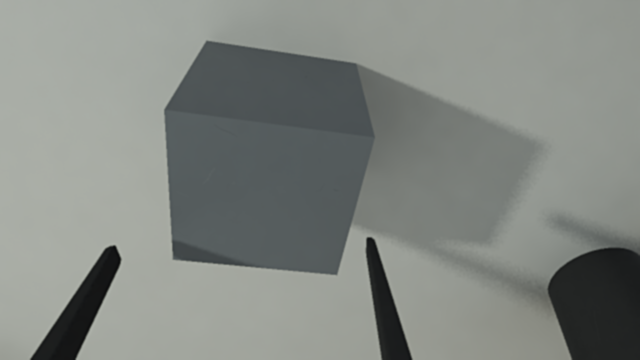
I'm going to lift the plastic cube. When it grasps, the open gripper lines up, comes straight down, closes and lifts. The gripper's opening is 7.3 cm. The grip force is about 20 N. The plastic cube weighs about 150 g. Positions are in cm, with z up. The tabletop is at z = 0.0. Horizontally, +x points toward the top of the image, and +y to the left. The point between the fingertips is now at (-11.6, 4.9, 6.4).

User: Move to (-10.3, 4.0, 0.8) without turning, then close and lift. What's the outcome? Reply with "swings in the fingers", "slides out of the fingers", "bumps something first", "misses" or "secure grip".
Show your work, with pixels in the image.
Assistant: Open fingertips: (185, 120) and (374, 114)
Their height above the table: 0.8 cm
Way in: clear.
The fingers overlap it by 4.8 cm from their tips.
Width at the pads: 5.7 cm
Once gripped, the pads press on it about 10° from head-on.
Weight: about 150 g
Center of mass: (270, 155), 0.5 cm horizontally from the middle of where it's gripped
The pads can hold that.
Answer: secure grip
